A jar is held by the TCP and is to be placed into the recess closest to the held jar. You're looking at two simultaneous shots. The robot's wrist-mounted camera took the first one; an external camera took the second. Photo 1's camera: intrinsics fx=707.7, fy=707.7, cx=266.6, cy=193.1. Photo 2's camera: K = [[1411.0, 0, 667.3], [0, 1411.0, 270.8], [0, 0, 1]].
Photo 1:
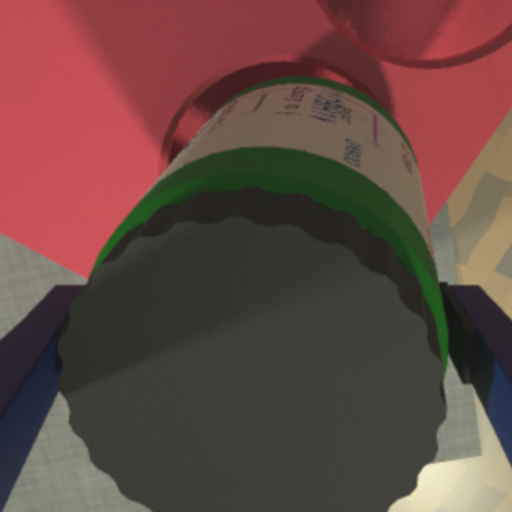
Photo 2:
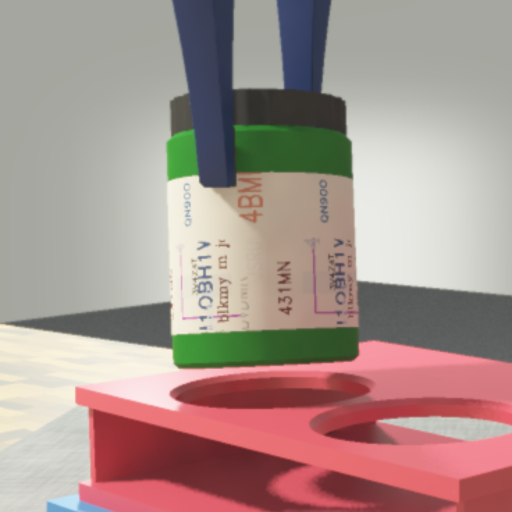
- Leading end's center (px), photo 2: (268, 365)
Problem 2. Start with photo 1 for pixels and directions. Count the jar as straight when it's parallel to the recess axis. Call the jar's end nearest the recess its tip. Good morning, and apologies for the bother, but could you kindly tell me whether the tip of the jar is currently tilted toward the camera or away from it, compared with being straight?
Toward
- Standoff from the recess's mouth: 9.1 mm
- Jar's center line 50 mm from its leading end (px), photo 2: (263, 219)
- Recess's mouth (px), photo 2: (274, 388)
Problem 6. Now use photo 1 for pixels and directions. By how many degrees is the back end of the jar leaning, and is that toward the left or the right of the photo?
9°, toward the left.
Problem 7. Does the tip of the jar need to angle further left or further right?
Further left
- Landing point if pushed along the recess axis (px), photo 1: (301, 179)
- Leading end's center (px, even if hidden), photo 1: (302, 188)
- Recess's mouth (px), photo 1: (282, 180)
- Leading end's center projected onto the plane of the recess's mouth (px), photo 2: (268, 391)
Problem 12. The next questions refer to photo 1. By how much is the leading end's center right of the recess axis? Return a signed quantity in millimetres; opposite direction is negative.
5.3
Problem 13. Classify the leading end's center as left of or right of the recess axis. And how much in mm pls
Right, 5.3 mm
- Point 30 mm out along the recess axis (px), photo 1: (284, 213)
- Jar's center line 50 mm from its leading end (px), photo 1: (279, 274)
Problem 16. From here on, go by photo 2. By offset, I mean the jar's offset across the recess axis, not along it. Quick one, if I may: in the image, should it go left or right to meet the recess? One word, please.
right
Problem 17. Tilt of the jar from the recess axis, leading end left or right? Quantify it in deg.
Right, 1°
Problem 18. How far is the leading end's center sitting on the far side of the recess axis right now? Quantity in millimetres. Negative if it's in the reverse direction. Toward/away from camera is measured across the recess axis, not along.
-4.9
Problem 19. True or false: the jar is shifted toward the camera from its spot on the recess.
True
